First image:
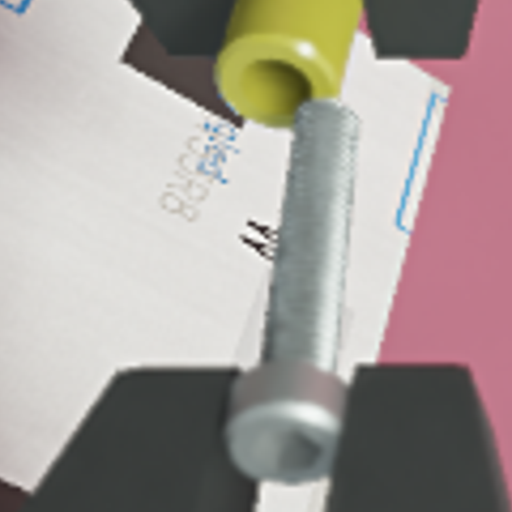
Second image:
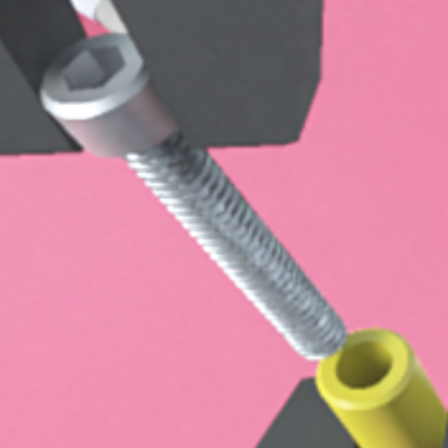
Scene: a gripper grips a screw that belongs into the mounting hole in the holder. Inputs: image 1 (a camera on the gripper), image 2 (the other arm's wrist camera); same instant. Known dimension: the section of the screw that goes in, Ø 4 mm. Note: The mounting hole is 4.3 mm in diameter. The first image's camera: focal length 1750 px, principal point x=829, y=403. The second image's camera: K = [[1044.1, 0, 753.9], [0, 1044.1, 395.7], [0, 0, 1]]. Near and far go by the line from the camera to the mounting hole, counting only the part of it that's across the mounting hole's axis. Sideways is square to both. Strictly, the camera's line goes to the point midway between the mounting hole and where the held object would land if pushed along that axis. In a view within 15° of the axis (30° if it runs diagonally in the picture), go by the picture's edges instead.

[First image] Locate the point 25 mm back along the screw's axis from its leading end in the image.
x=289, y=430
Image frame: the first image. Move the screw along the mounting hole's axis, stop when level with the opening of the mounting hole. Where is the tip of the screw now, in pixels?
x=330, y=109
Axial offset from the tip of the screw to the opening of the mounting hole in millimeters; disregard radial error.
1.2 mm
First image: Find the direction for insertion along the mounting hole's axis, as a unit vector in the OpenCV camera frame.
[-0.03, -0.74, 0.67]
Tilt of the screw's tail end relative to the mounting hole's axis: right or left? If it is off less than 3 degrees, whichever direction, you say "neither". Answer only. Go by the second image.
left
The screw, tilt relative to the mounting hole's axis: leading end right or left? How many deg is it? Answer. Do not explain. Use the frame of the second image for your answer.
right, 4 degrees
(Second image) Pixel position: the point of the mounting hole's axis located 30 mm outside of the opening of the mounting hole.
x=157, y=47
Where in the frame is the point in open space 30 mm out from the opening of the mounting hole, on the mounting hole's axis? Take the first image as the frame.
x=167, y=470
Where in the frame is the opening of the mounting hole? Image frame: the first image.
x=276, y=87
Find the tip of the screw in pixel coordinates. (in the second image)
x=323, y=338
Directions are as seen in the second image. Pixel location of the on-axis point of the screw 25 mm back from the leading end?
x=110, y=88
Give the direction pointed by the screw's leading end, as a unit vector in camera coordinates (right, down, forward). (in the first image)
[-0.12, -0.73, 0.67]
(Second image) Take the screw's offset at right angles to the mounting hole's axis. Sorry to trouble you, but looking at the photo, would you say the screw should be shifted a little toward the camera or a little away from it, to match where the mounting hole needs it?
toward
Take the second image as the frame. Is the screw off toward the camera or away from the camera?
away from the camera
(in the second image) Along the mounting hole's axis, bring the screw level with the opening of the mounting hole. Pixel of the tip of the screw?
x=329, y=347
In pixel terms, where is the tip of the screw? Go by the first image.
x=327, y=122
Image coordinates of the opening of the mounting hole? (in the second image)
x=364, y=365
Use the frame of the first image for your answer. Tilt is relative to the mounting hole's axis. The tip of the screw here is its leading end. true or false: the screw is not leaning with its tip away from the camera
false
